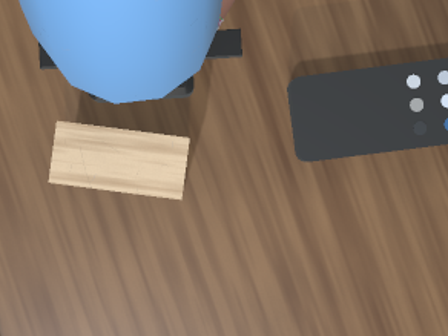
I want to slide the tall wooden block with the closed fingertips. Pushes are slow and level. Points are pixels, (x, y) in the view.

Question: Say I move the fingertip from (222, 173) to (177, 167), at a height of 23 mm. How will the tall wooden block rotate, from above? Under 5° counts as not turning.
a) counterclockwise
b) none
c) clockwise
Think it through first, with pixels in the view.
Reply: In the view, it goes mostly left.
The center of mass is at (124, 160).
The push's line passes through the center of mass.
Pushing left, through the center of mass, slides it with almost no turn.
Answer: b
